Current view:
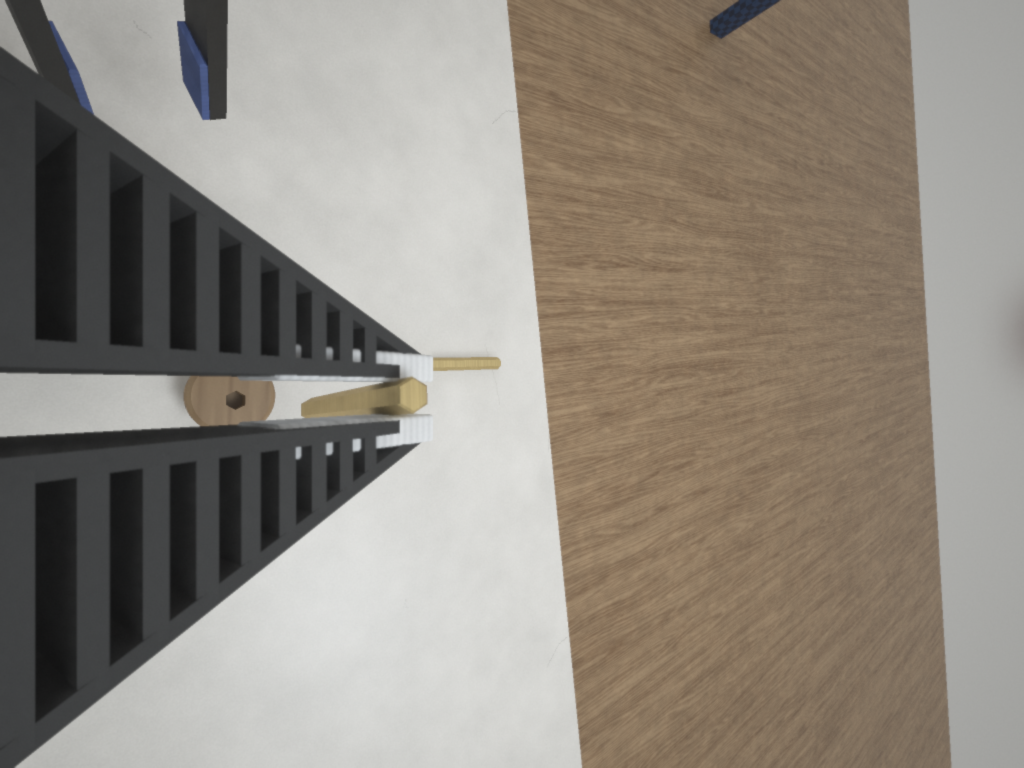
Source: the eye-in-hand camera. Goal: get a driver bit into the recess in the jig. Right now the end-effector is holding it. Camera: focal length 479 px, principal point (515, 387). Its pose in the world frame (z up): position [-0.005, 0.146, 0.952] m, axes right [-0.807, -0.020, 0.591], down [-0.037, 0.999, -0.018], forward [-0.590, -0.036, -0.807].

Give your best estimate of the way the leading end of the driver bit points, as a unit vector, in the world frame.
[0.03, 0.06, -1.00]
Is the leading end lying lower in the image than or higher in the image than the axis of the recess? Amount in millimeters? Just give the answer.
2.7 mm lower
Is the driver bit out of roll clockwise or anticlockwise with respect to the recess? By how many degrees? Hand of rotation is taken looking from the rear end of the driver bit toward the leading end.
2 degrees anticlockwise
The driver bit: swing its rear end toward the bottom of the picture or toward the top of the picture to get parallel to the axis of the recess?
down
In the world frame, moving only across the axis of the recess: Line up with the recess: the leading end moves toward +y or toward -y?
-y
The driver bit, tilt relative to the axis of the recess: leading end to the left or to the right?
left
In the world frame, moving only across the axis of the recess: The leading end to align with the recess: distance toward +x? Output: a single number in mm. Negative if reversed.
13.2
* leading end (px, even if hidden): (311, 409)
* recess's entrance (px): (235, 400)
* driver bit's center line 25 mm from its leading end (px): (338, 405)
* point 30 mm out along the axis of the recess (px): (246, 400)
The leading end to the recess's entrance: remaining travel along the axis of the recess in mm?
Hard to tell from nearly end-on: probably 57 to 80 mm. A side view would help.
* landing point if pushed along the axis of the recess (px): (272, 406)
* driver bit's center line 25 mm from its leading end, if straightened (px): (334, 411)
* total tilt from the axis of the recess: 4 degrees
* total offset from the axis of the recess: 13.4 mm
